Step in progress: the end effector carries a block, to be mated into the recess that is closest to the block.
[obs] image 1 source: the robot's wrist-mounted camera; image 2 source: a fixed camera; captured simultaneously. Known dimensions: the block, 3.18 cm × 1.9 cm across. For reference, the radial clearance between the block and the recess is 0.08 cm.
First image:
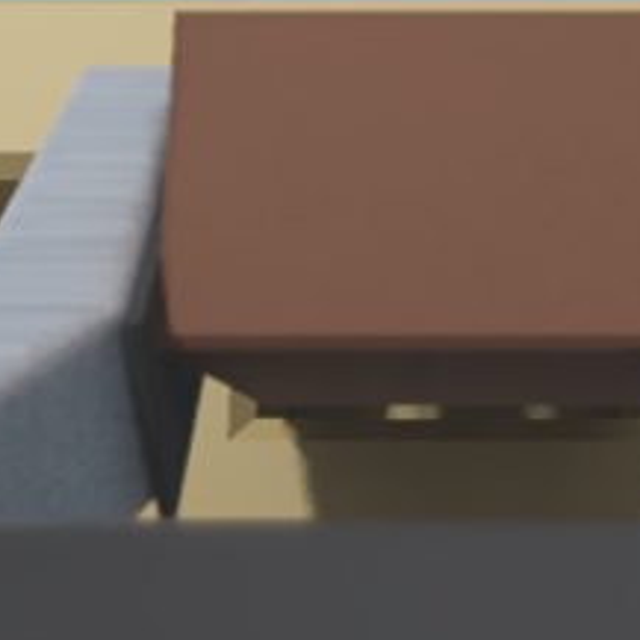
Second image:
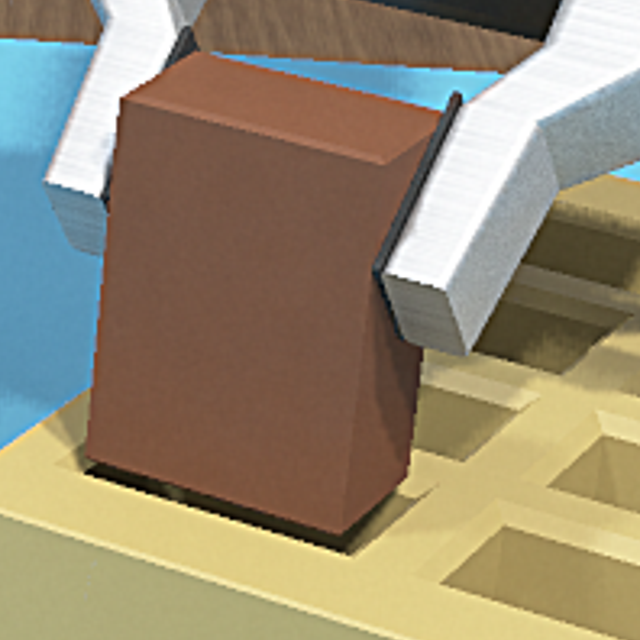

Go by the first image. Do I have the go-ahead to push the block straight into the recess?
Yes. It's lined up and straight, so guide it straight in.
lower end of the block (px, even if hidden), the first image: (455, 292)
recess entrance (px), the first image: (453, 293)
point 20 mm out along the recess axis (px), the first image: (453, 253)
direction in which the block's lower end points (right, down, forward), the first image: [0.01, 0.27, 0.96]
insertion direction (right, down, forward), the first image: [0.00, 0.27, 0.96]
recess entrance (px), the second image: (246, 473)
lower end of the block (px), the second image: (245, 472)
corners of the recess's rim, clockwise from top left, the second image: (76, 463), (155, 405), (418, 483), (344, 546)
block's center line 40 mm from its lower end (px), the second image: (280, 151)
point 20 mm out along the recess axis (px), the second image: (263, 315)
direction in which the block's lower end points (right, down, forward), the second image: [-0.03, 0.94, 0.35]
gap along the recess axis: 0.2 mm
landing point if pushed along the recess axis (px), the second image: (245, 473)
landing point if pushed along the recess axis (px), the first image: (455, 292)
